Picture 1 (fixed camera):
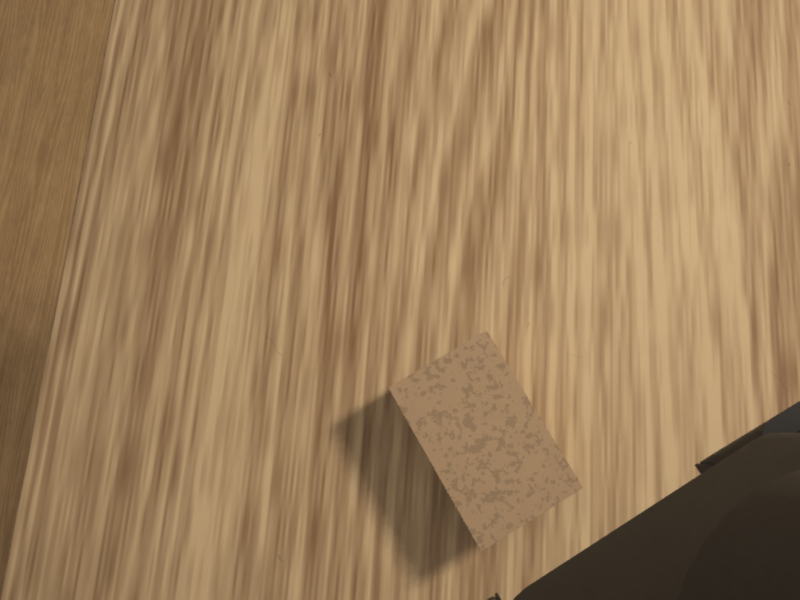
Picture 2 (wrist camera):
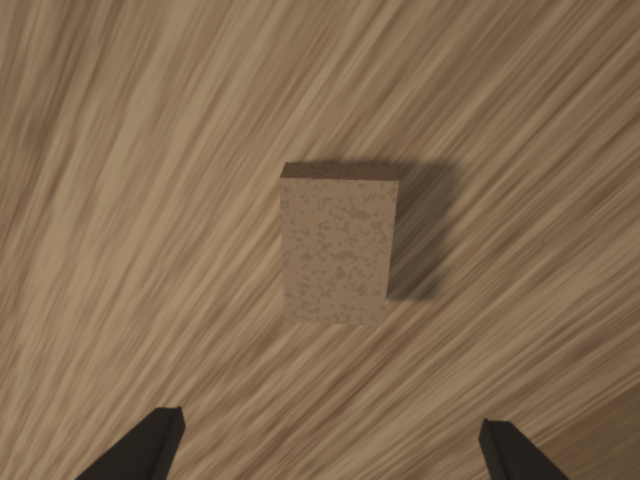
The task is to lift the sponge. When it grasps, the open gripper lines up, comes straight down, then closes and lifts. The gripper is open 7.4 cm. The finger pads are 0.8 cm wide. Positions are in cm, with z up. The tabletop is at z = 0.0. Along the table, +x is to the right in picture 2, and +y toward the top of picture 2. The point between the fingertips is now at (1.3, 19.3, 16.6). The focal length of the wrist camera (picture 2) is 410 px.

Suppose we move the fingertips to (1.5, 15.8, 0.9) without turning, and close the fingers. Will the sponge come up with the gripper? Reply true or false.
true
